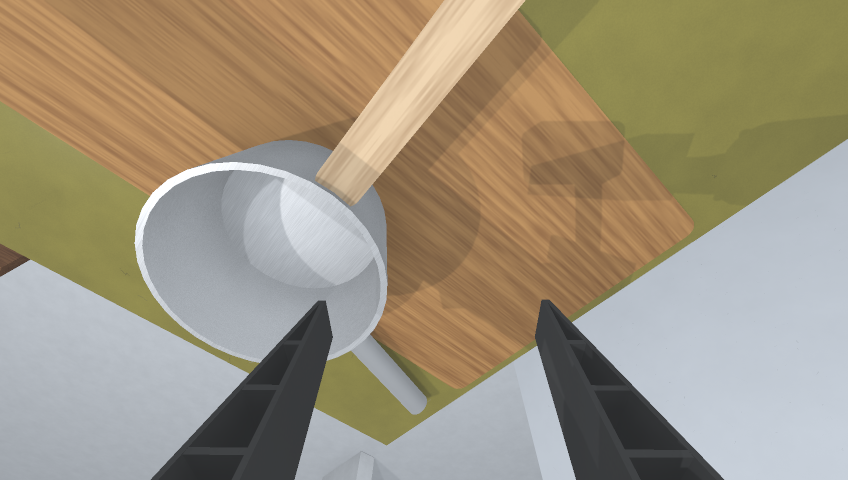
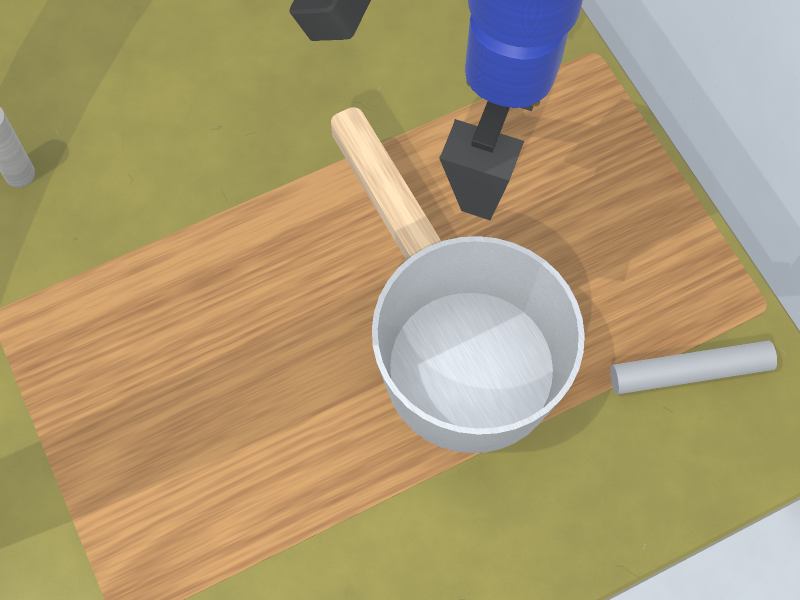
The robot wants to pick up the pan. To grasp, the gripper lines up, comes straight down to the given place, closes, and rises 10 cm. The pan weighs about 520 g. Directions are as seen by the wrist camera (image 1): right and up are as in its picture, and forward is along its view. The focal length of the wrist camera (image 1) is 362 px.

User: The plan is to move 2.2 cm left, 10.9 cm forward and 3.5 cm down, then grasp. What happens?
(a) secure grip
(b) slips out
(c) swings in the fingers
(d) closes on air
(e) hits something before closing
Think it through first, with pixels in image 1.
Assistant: Open fingertips: (339, 335) and (452, 335)
Their height above the table: 4.1 cm
Way in: a finger hits the pan at (326, 354).
Answer: e
